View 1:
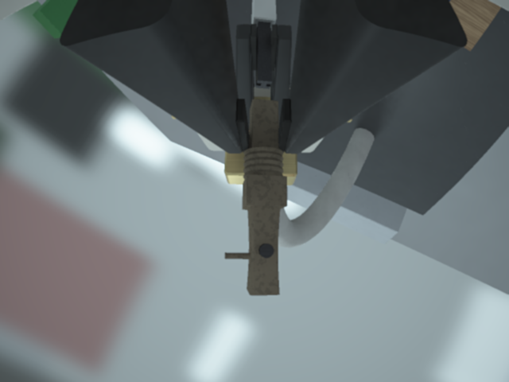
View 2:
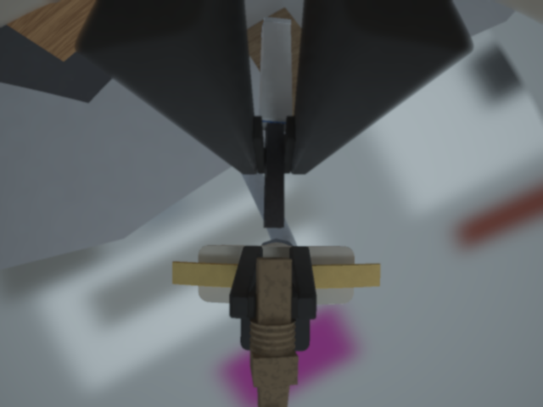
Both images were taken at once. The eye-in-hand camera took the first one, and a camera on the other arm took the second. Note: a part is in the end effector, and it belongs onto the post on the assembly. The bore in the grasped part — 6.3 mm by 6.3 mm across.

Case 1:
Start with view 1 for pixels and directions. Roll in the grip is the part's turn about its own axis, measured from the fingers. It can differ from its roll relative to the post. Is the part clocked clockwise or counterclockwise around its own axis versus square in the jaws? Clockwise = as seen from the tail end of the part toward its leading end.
clockwise
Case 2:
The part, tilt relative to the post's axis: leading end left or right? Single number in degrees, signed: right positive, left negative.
0.0
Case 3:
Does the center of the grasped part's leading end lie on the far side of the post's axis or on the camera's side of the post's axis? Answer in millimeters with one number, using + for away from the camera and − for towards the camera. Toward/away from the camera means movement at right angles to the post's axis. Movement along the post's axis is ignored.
0.1
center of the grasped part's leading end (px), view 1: [263, 105]
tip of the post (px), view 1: [263, 84]
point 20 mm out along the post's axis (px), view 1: [263, 129]
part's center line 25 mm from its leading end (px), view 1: [263, 166]
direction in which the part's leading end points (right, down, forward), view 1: [0.01, -0.99, 0.16]
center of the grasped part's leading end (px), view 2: [273, 258]
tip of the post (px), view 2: [273, 227]
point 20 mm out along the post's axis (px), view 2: [273, 290]
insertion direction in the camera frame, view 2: [0.01, -0.99, 0.13]
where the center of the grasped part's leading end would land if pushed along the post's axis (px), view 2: [273, 227]
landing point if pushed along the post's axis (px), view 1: [263, 85]
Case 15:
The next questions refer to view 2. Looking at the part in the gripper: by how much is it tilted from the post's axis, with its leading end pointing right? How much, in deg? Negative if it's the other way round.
0.0
